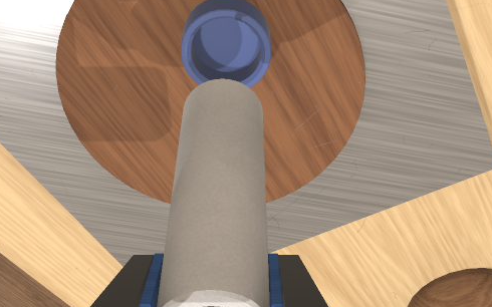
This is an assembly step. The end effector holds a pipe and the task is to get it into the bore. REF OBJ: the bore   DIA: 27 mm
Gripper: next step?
It's lined up and straight, so guide it straight in.
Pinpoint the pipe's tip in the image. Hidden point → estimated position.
[223, 114]
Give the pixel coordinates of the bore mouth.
[225, 54]
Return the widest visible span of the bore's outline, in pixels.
71 px
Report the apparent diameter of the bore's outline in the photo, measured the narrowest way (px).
66 px
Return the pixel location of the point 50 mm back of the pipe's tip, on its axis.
[218, 215]
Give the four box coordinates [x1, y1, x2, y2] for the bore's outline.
[190, 20, 261, 85]
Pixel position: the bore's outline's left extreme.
[190, 51]
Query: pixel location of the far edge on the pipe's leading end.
[221, 147]
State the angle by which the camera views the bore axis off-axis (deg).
27°
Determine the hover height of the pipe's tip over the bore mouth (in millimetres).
41 mm
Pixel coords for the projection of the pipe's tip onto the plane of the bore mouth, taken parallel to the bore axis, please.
[226, 54]
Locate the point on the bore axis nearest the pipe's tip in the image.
[222, 114]
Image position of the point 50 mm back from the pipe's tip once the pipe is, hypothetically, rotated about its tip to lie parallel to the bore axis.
[217, 215]
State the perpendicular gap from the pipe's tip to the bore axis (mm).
0 mm
